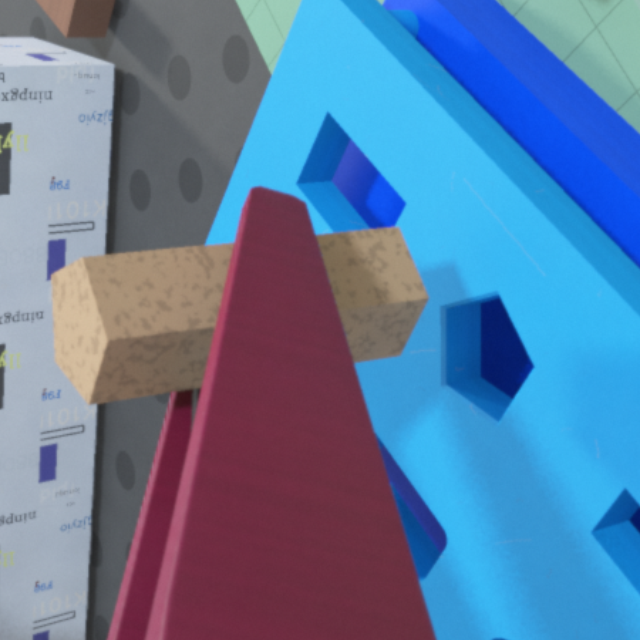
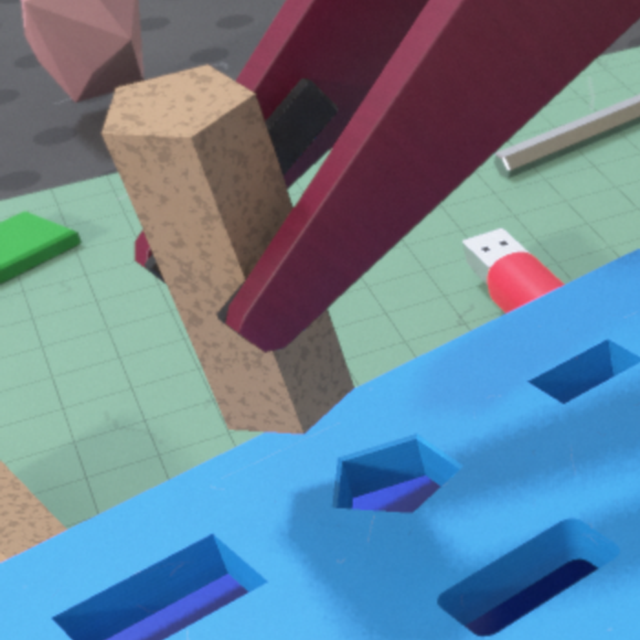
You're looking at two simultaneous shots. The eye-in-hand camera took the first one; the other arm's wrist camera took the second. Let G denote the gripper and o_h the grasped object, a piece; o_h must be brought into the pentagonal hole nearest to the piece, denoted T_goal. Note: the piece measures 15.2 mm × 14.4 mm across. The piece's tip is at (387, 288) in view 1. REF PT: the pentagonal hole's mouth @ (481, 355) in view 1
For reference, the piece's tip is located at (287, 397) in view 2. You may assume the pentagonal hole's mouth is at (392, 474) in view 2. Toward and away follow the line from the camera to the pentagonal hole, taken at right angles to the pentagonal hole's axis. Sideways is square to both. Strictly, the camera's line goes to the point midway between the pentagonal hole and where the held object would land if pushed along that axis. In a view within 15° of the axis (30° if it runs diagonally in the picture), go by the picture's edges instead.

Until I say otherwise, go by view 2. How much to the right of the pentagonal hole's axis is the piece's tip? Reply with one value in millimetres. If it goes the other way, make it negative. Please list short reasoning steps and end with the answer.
Tip at (287, 397), pentagonal hole at (392, 474)
Gap along the axis ≈ 13.0 mm
Pushed straight in, it lands at (314, 481)
Its miss has a component of 76.8 px left
Scale that way ≈ 8.26 px/mm
Offset = 76.8 / 8.26 = 9.3 mm
Answer: -9.3
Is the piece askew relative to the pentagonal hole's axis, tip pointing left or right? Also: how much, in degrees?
2° right
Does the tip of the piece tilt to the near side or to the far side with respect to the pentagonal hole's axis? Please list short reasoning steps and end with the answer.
Tip at (287, 397)
30 mm back along its center line: (204, 180)
If it were straight, that would be at (213, 169)
The difference has a component of 8.5 px to the near side
At about 4.02 px/mm, that's 8.5 / 4.02 = 2.1 mm
Its rear end leans asin(2.1 / 30) = 4° that way, so its tip points to the far side
Answer: Far side
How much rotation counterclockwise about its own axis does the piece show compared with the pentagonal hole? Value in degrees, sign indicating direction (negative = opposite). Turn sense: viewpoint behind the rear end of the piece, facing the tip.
0
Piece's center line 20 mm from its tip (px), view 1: (238, 307)
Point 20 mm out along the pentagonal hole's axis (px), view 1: (354, 380)
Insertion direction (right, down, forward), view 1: [0.83, -0.09, 0.56]
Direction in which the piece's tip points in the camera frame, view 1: [0.87, -0.08, 0.49]
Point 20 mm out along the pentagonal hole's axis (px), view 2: (355, 341)
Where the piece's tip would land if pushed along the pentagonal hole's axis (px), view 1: (467, 277)
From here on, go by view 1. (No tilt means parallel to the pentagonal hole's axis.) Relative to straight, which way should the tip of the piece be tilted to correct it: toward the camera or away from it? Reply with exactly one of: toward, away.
away
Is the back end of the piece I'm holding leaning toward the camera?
No.
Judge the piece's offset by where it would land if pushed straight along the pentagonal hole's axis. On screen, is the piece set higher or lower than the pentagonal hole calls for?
higher
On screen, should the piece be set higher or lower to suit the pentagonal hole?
lower
